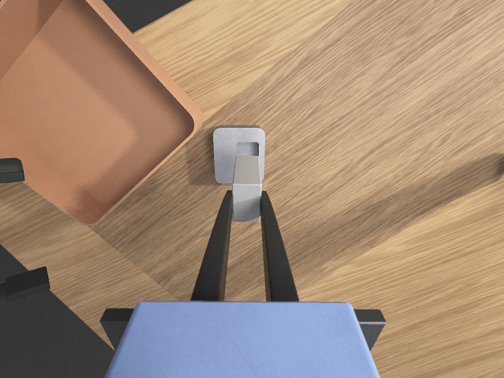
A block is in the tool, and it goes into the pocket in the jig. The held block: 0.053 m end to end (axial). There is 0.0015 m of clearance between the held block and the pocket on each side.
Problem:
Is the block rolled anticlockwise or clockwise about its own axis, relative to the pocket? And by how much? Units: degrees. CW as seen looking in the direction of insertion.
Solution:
1° clockwise
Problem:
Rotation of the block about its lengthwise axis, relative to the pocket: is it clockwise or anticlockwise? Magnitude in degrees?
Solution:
1° clockwise
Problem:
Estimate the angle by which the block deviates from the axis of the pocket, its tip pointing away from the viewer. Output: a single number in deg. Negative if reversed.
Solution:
-8
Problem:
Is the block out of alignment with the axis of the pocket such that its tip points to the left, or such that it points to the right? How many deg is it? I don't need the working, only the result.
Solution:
4° right
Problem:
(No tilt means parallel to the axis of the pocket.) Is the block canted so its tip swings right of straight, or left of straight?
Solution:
Right
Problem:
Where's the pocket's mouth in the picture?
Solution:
(247, 159)
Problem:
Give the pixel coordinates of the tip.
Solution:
(247, 172)
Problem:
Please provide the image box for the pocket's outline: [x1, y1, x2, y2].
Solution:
[236, 142, 259, 175]
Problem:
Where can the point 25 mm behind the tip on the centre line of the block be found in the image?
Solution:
(246, 185)
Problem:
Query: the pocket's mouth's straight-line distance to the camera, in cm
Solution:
26.9 cm
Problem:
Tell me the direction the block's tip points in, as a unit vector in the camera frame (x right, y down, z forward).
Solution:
[-0.01, -0.52, 0.86]
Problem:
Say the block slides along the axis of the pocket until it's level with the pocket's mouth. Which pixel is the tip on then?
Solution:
(245, 159)
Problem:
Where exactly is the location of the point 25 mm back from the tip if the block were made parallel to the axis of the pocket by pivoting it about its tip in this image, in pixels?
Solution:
(248, 181)
